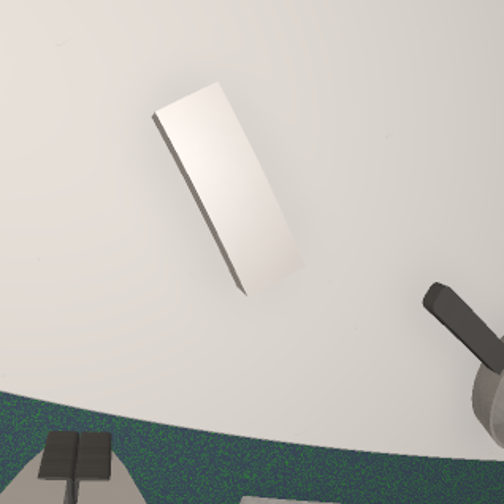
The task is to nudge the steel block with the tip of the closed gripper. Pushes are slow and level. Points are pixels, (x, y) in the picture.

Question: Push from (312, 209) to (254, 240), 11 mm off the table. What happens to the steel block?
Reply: It slides, and turns clockwise by about 25° (seen from above).
